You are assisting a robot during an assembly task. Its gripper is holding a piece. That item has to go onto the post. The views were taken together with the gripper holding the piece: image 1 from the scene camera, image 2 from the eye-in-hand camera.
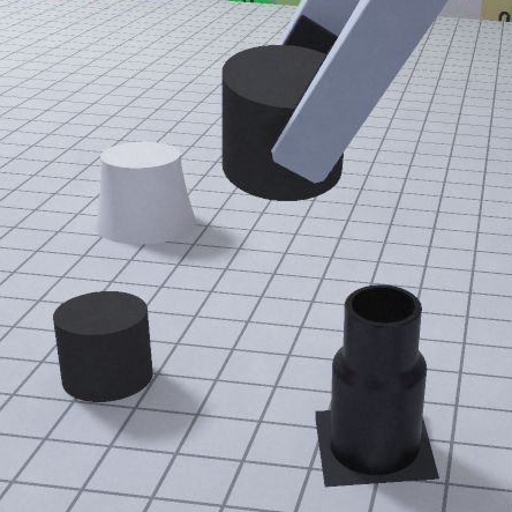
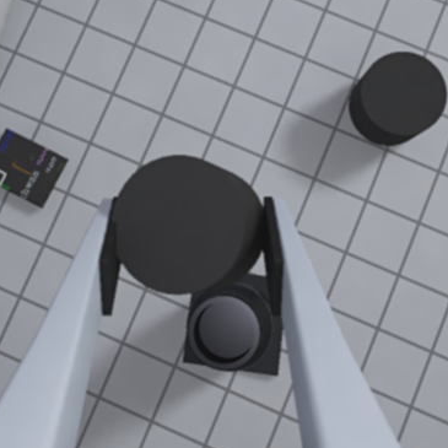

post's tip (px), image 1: (383, 304)
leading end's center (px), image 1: (282, 167)
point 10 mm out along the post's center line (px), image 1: (385, 269)
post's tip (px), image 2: (223, 332)
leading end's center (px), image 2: (207, 227)
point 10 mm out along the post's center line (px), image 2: (220, 335)
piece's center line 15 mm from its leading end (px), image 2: (187, 225)
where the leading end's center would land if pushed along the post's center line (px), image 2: (222, 235)
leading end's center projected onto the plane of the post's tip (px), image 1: (283, 316)
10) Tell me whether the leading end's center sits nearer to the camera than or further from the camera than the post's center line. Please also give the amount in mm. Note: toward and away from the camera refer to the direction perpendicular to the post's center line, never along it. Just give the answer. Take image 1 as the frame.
6.0 mm nearer
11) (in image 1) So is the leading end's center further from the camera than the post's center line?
no
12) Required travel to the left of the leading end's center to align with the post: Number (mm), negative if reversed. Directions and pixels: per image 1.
-23.8
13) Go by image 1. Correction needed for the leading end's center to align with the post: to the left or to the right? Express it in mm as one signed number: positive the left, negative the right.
-23.8
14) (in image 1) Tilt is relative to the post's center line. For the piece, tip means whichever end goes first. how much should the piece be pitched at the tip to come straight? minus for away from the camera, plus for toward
+8°
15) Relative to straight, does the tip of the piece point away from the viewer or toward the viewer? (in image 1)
away
